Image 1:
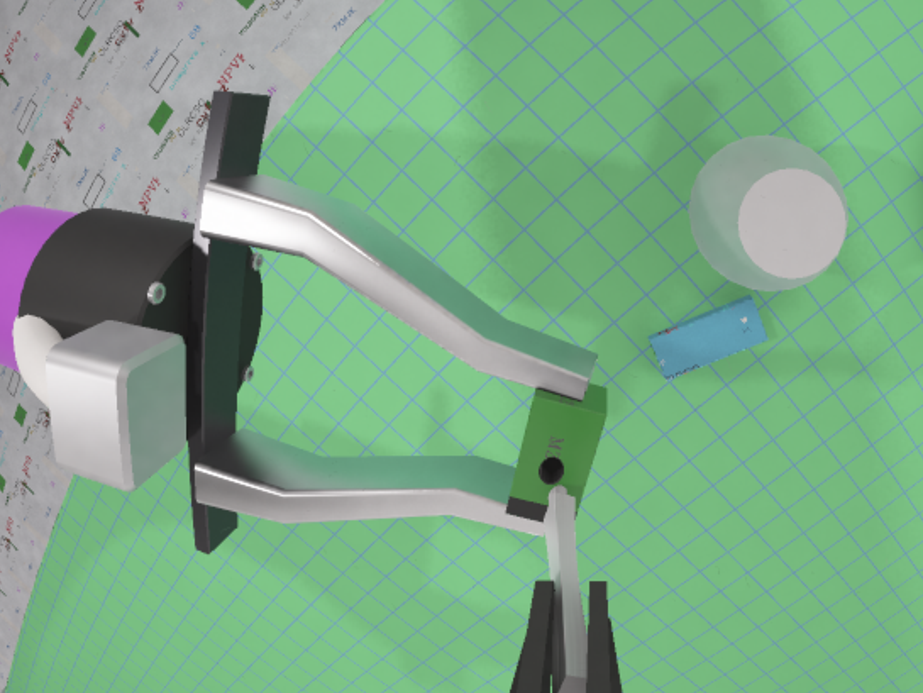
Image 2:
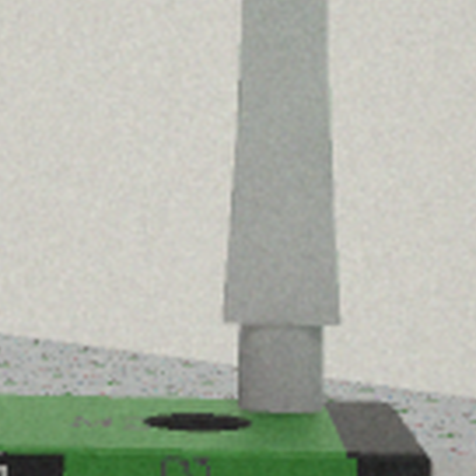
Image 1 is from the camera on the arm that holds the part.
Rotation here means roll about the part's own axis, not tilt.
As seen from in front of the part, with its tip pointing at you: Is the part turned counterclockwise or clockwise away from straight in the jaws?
counterclockwise

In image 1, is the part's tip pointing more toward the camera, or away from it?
away

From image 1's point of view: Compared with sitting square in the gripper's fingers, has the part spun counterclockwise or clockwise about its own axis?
clockwise
